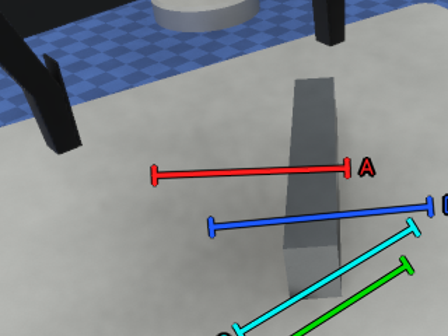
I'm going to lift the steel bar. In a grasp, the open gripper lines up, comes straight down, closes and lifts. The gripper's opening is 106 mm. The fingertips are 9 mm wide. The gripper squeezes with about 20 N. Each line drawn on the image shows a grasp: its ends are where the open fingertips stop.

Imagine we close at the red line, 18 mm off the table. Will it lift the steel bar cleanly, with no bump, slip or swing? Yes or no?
Yes
